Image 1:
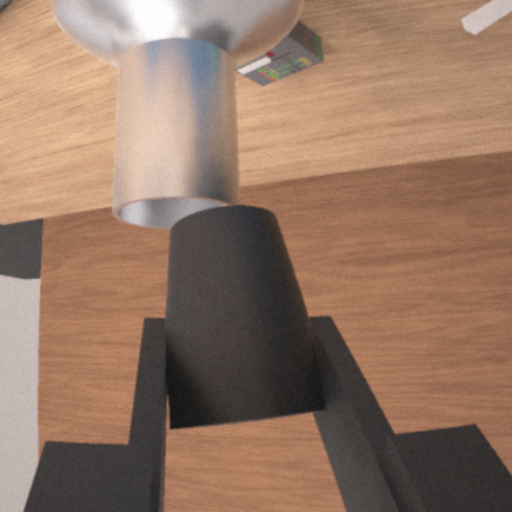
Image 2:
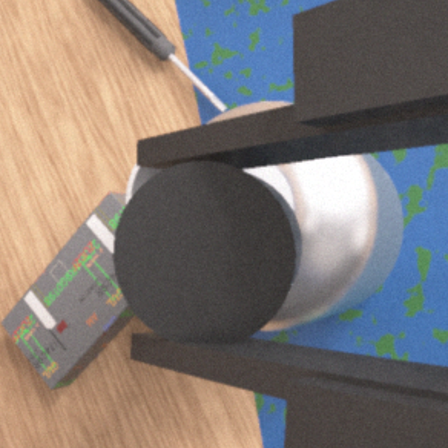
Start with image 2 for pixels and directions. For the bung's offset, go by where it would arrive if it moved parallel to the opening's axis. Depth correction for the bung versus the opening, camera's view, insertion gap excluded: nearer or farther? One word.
farther

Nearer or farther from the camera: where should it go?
farther

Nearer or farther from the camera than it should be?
nearer

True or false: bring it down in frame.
False

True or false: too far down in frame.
True

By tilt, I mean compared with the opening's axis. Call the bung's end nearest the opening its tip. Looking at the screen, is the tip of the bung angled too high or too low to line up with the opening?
Too high

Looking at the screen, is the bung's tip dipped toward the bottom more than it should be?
No

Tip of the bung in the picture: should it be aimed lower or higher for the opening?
lower

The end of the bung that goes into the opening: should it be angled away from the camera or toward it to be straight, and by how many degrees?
Toward the camera, 10°

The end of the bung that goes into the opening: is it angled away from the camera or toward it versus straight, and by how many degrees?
Away from the camera, 10°
